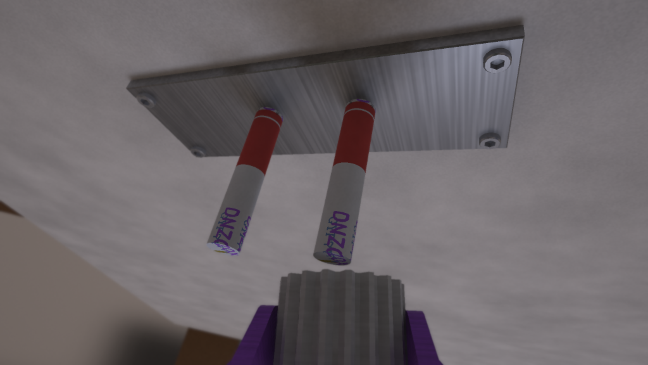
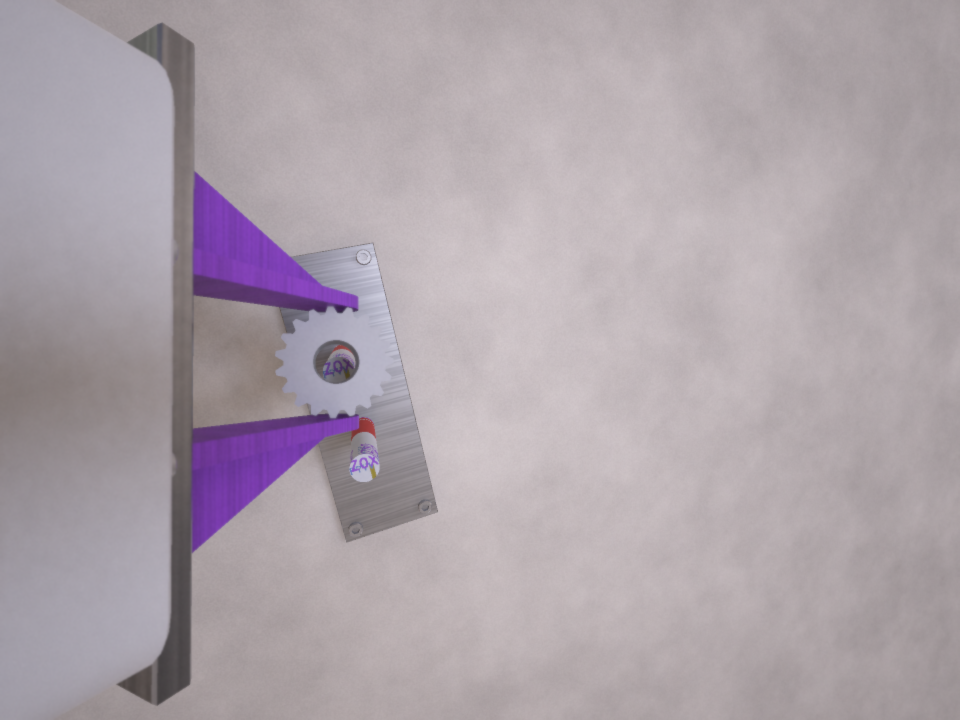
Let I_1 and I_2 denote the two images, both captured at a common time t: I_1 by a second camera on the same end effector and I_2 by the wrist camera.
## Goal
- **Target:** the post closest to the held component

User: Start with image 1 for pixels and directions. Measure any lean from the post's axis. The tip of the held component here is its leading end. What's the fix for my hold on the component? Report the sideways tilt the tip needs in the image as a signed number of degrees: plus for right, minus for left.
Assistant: 8.5°
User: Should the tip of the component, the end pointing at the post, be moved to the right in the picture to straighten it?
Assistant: Yes
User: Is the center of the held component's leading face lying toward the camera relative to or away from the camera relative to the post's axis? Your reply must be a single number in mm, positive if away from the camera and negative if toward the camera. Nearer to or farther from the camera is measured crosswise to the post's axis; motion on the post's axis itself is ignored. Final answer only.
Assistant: -1.0
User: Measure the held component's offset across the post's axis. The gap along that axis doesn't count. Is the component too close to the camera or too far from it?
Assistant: Too close
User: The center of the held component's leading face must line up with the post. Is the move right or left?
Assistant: Left
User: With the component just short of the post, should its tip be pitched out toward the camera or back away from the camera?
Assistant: Back away from the camera
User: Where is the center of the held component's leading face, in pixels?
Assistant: [341, 283]
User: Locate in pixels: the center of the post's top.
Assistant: [331, 258]
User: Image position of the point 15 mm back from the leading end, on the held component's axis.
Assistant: [339, 352]
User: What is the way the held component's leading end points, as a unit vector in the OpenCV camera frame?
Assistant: [0.05, -0.89, 0.45]
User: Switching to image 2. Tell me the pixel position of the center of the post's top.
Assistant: [338, 371]
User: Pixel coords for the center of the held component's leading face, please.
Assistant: [335, 363]
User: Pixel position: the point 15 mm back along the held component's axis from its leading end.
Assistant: [336, 362]
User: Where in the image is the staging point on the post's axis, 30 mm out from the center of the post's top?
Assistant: [333, 388]
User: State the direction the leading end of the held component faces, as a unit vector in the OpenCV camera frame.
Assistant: [-0.33, 0.03, 0.94]
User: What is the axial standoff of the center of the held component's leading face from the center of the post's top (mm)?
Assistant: 6.0 mm
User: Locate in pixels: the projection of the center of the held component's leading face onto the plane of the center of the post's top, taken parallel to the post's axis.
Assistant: [336, 360]
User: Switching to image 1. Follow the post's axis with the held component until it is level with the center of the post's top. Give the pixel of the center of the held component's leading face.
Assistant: [345, 260]
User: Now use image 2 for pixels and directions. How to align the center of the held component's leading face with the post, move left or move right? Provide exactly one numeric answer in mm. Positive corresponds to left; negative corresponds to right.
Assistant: -0.6
